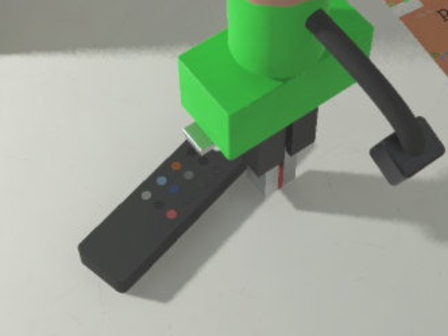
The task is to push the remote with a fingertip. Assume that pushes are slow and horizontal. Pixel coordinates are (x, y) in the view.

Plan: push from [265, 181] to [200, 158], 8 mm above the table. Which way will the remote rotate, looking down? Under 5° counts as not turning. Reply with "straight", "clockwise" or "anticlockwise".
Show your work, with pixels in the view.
In the view, it goes mostly left.
The center of mass is at [178, 192].
The push's line passes above the center of mass.
Pushing left, above the center of mass, turns it counterclockwise.
Answer: anticlockwise
